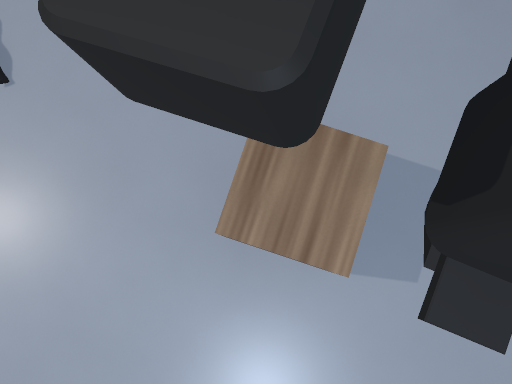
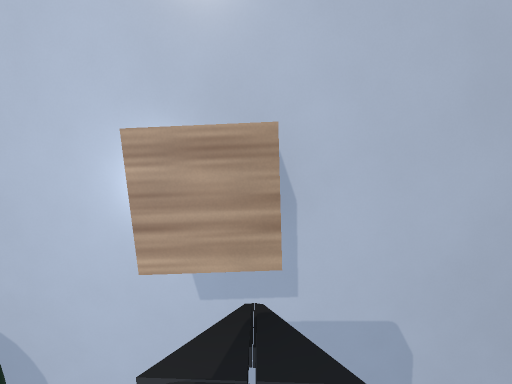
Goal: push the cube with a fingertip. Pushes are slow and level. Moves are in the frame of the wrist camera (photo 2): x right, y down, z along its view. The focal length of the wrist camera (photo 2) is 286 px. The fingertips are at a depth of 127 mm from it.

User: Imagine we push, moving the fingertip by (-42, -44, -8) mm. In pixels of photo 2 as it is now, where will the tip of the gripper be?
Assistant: (153, 214)

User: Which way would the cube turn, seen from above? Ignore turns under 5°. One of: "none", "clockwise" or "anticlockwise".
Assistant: clockwise
